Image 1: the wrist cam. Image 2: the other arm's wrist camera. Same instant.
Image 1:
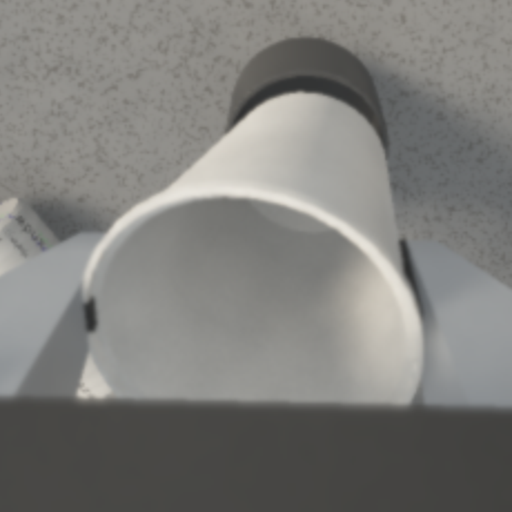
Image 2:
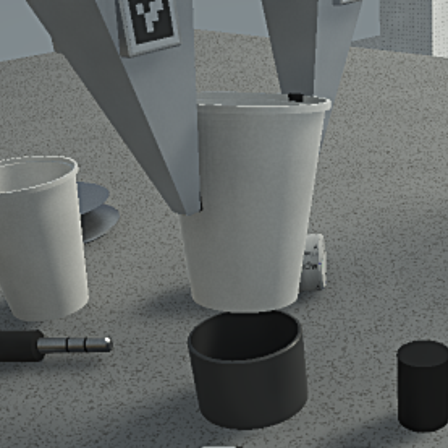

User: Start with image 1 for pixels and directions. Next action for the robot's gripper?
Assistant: Swing the held component's rear end 10 degrees to the right, pivoting on its tip. Shift the held component 2.7 mm further from the camera. Then guide it straight in.
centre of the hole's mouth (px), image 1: (306, 149)
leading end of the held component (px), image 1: (307, 166)
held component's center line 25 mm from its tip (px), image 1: (287, 223)
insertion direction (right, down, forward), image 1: [0.01, -0.45, 0.89]
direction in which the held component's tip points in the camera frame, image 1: [0.17, -0.45, 0.88]
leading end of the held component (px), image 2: (245, 295)
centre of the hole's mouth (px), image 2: (244, 332)
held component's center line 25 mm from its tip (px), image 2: (244, 219)
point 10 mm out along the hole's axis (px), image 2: (241, 306)
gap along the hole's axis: 14.7 mm
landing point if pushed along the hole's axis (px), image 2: (250, 334)
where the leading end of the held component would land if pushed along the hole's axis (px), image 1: (306, 139)
